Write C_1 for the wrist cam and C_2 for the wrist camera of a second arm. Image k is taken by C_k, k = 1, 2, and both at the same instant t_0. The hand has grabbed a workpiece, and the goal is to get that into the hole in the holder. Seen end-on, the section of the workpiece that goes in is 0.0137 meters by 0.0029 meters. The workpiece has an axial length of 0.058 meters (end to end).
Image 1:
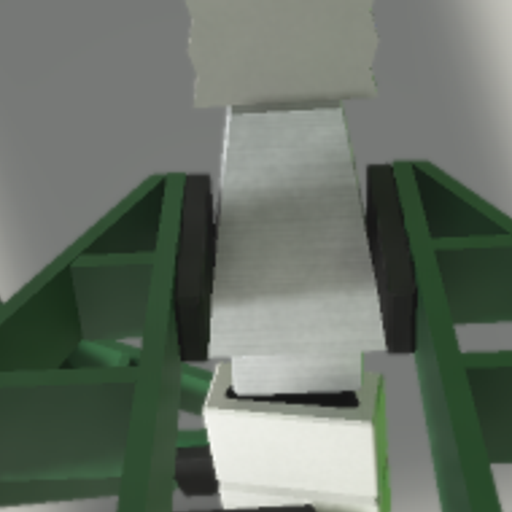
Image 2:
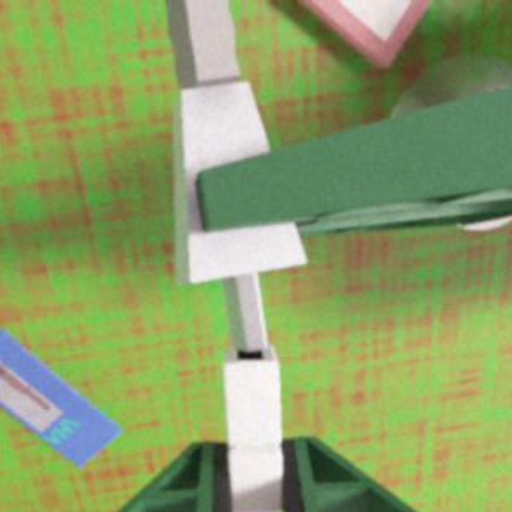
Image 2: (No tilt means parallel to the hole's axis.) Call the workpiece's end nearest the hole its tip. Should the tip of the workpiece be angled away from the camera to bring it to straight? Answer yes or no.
yes

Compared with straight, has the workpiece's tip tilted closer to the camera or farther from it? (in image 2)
Closer to the camera.

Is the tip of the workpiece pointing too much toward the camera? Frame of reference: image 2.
Yes

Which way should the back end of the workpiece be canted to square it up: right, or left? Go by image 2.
It should be canted right.

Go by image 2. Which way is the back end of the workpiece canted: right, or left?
It's canted left.
